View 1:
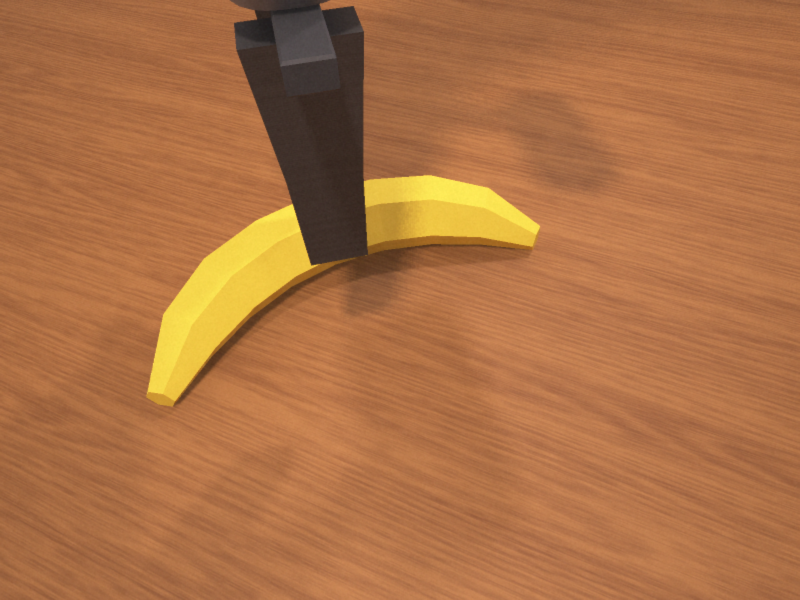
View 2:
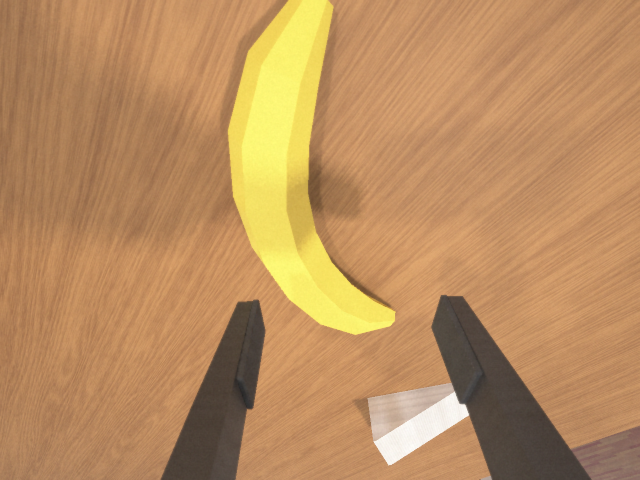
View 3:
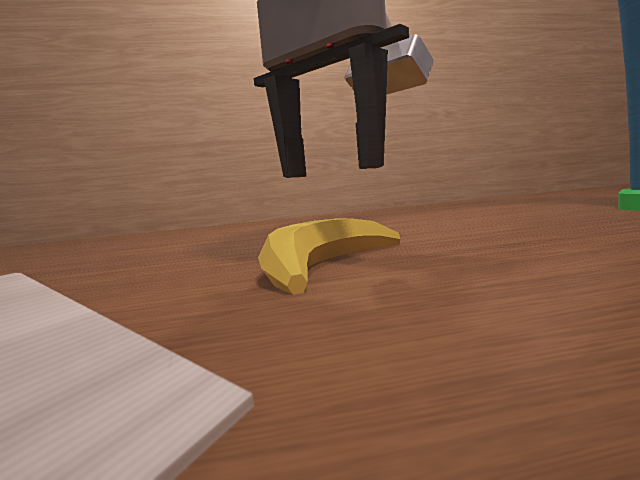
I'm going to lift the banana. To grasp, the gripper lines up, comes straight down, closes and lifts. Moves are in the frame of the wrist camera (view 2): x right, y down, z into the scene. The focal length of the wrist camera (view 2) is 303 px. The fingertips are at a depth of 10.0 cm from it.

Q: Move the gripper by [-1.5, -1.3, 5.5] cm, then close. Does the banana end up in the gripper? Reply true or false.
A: true
